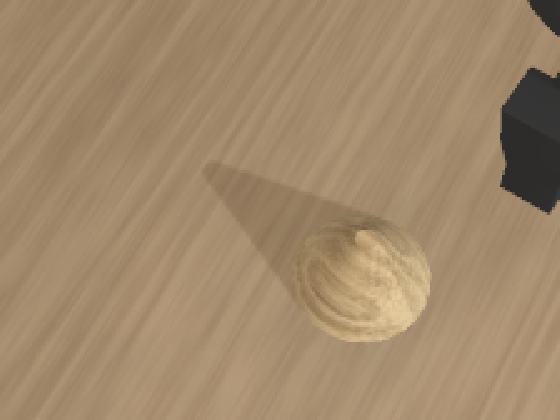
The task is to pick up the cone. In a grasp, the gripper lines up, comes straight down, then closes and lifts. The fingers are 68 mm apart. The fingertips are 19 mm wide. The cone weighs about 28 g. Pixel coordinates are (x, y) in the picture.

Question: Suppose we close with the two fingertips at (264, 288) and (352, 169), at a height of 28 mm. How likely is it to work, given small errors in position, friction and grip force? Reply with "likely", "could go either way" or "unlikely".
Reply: unlikely
